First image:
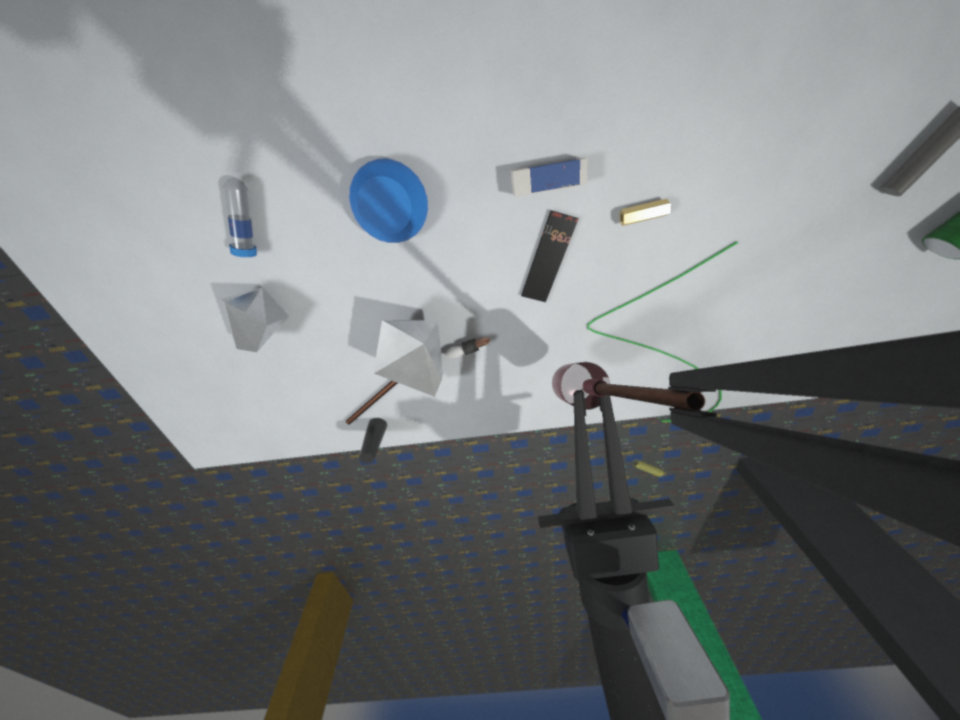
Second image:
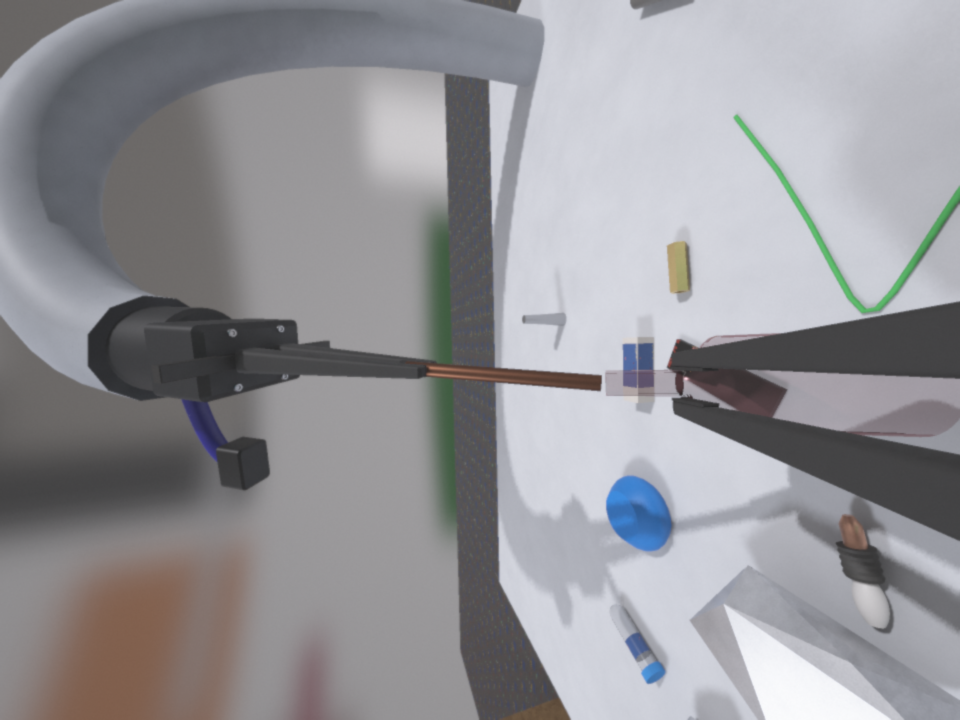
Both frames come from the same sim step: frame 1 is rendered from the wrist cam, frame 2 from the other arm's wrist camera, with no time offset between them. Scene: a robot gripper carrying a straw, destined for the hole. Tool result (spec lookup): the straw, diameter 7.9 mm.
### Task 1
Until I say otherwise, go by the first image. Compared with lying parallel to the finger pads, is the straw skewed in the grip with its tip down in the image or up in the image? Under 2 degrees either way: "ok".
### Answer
ok
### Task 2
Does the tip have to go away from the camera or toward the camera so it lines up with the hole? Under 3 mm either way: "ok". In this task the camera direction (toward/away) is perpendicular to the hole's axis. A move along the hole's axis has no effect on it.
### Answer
ok
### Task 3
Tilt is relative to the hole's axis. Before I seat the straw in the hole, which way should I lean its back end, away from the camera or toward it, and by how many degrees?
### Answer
Toward the camera, by 5.0 degrees.
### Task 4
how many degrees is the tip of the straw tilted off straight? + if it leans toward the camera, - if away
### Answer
+5.0°
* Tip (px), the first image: (601, 388)
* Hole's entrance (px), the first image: (600, 388)
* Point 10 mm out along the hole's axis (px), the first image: (604, 389)
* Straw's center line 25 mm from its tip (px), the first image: (615, 390)
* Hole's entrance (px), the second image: (605, 383)
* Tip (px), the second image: (601, 383)
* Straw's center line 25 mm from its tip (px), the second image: (547, 379)
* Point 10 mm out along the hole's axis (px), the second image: (583, 383)
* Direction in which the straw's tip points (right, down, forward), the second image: [0.96, 0.06, -0.29]
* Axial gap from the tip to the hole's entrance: 2.0 mm
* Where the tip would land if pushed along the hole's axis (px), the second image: (605, 383)
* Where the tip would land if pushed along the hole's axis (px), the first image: (600, 388)
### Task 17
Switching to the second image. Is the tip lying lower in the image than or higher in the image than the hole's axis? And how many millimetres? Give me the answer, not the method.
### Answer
0.0 mm
